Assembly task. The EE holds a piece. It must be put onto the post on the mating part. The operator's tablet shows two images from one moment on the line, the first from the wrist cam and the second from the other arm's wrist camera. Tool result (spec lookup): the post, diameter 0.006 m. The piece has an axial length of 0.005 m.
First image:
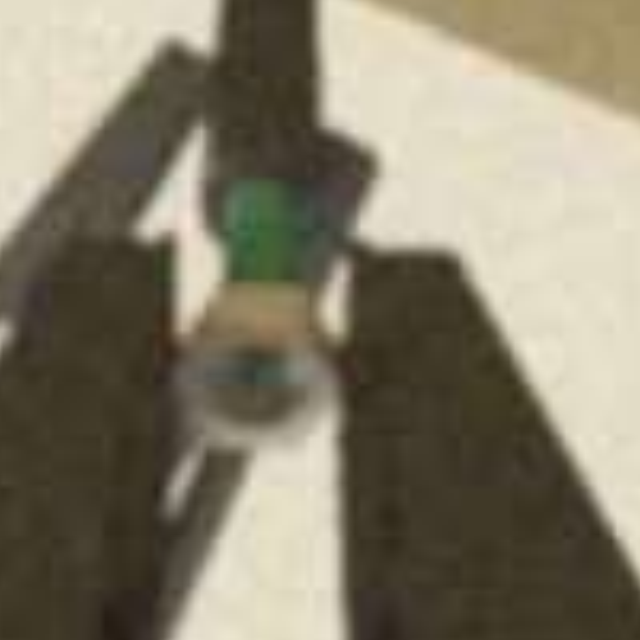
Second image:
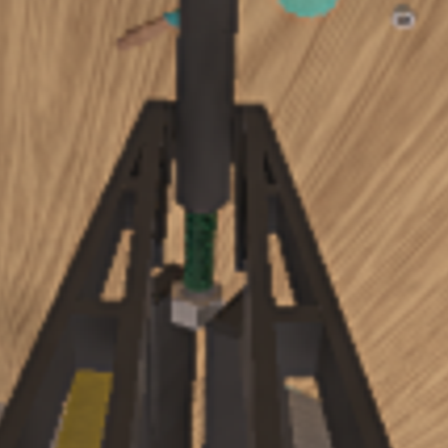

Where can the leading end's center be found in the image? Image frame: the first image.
[261, 345]
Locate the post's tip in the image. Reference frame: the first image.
[258, 334]
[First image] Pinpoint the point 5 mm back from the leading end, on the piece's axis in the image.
[255, 387]
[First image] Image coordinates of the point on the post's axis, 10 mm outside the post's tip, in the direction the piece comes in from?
[256, 421]
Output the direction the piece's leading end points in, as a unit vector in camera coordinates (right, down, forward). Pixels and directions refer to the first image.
[0.07, -0.55, 0.83]
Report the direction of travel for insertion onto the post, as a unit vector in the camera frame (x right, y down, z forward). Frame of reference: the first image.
[0.02, -0.56, 0.83]
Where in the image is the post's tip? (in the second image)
[198, 284]
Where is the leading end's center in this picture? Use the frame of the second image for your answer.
[197, 290]
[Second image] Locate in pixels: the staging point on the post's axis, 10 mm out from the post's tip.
[197, 327]
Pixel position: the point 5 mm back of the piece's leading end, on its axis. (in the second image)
[198, 312]
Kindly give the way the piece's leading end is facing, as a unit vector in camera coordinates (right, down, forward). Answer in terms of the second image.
[-0.02, -0.92, -0.38]
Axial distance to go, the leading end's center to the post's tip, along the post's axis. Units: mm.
1.6 mm
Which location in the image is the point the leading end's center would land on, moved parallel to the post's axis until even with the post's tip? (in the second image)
[198, 283]
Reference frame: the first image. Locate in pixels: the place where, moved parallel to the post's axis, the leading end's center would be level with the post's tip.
[261, 332]
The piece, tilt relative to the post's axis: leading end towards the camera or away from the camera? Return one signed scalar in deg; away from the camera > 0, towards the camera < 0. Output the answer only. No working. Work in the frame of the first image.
0
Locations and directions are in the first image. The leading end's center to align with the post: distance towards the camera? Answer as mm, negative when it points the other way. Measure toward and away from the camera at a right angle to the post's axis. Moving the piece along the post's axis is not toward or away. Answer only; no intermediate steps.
-0.2
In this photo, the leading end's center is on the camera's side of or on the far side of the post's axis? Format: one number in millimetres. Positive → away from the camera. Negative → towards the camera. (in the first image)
-0.2
